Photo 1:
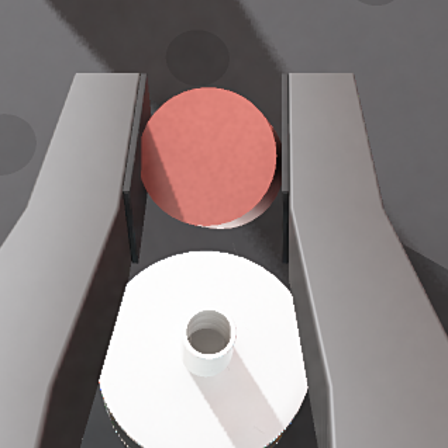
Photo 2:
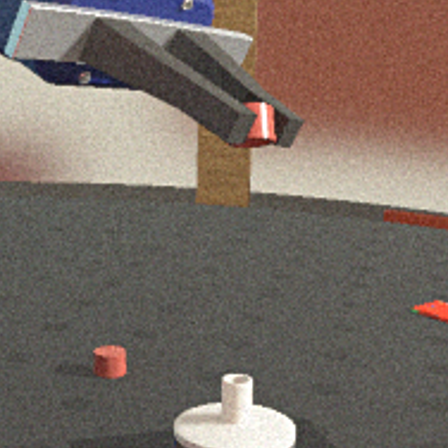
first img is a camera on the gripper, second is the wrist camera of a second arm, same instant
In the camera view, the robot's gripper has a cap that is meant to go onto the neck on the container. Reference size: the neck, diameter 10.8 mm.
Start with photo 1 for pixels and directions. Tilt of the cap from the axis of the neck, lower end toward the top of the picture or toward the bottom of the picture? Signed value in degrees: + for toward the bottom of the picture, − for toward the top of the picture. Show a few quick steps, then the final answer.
Lower end at [221, 165]
10 mm back along its center line: [209, 157]
If it were straight, that would be at [225, 132]
The difference has a component of 23.9 px toward the bottom of the picture
At about 7.89 px/mm, that's 23.9 / 7.89 = 3.0 mm
Its tail end leans asin(3.0 / 10) = 17° that way, so its lower end points toward the top of the picture
Final answer: -17
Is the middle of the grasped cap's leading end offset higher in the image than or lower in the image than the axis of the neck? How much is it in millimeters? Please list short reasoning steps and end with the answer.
Lower end at [221, 165], neck at [209, 332]
Gap along the axis ≈ 85.0 mm
Pushed straight on, it lands at [200, 332]
Its miss has a component of 0.3 px toward the bottom of the picture
Scale that way ≈ 5.1 px/mm
Offset = 0.3 / 5.1 = 0.1 mm
Final answer: lower, 0.1 mm
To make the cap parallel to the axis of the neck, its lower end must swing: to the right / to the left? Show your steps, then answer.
Lower end at [221, 165]
10 mm back along its center line: [209, 157]
If it were straight, that would be at [225, 132]
The difference has a component of 15.3 px to the left
At about 8.63 px/mm, that's 15.3 / 8.63 = 1.8 mm
Its tail end leans asin(1.8 / 10) = 10° that way, so its lower end points to the right
Final answer: left
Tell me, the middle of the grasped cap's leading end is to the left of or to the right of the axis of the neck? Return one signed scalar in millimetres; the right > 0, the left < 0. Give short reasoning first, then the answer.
Lower end at [221, 165], neck at [209, 332]
Gap along the axis ≈ 85.0 mm
Pushed straight on, it lands at [200, 332]
Its miss has a component of 8.9 px to the left
Scale that way ≈ 5.19 px/mm
Offset = 8.9 / 5.19 = 1.7 mm
Final answer: -1.7
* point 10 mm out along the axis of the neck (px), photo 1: [211, 318]
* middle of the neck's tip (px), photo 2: [237, 379]
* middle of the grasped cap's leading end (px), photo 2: [251, 143]
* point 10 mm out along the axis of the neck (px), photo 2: [238, 352]
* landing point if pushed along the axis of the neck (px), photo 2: [240, 377]
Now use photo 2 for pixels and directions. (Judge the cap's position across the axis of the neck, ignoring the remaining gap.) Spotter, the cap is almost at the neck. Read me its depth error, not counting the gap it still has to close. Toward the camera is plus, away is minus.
-1.4 mm
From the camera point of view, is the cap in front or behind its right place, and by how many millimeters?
Behind, 1.4 mm
